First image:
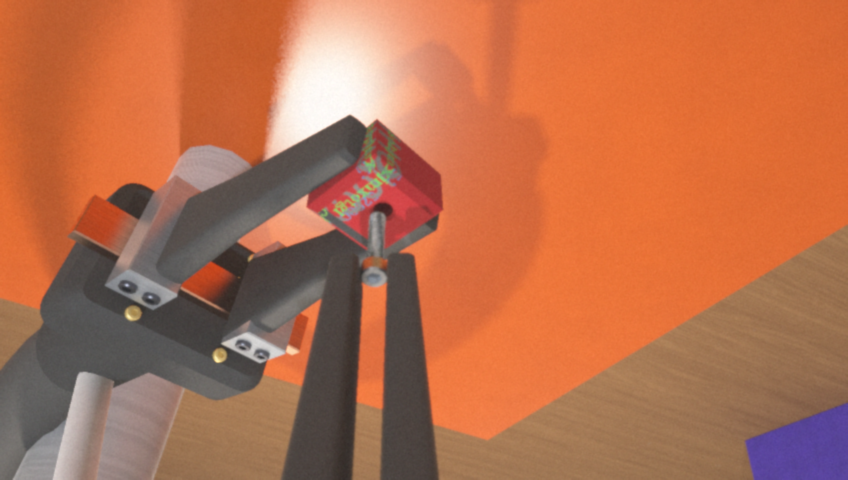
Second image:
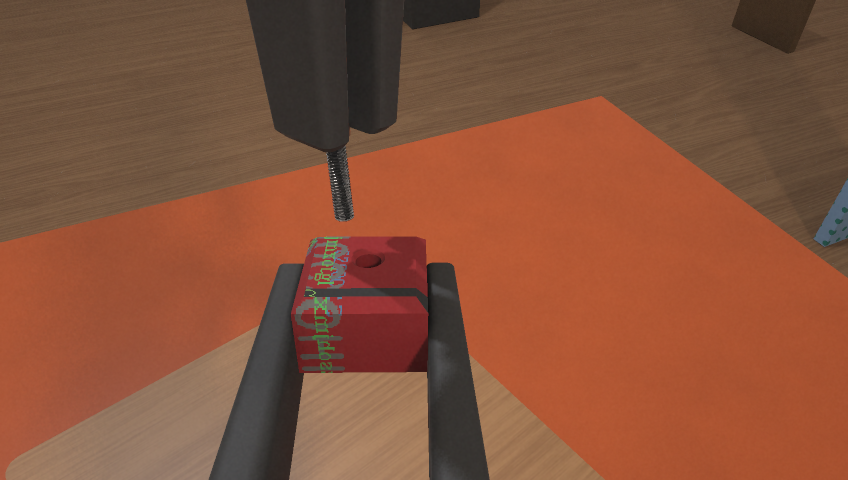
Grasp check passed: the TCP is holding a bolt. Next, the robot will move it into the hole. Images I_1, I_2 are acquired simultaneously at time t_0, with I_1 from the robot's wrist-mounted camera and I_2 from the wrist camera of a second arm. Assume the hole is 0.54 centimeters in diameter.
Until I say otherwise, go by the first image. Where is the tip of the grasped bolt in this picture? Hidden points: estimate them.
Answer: [377, 217]
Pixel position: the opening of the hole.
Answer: [382, 211]
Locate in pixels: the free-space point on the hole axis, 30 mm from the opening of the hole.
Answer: [379, 301]
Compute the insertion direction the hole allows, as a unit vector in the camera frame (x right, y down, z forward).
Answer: [-0.02, -0.71, 0.71]
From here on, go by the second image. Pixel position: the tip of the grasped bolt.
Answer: [344, 217]
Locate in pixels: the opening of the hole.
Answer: [368, 258]
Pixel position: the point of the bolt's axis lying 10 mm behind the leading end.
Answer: [338, 171]
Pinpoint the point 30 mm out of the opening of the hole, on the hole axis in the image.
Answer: [360, 119]
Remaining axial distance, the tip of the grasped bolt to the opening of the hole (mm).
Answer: 8 mm
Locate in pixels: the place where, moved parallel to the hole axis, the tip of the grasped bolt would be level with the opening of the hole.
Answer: [347, 250]
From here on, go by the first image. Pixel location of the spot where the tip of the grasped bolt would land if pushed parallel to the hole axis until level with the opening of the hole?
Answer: [378, 196]
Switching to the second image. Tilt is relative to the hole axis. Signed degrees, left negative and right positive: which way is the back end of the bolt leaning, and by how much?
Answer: -3°
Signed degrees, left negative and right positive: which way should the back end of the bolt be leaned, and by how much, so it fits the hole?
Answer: +3°
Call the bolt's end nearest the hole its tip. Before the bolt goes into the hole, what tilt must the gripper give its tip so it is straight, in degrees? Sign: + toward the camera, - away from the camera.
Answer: -3°
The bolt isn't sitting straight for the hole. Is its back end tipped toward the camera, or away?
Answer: Away
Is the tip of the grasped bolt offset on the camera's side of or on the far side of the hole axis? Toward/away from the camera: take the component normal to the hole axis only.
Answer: far side
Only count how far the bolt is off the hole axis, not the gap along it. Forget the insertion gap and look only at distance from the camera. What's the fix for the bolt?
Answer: Move it toward the camera.
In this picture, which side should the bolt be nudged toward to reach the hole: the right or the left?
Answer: It should be nudged toward the right.
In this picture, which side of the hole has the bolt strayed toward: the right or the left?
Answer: It has strayed toward the left.
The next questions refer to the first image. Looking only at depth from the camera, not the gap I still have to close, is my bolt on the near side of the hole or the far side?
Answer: It's on the near side.
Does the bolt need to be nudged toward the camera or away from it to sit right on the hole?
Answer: Away from it
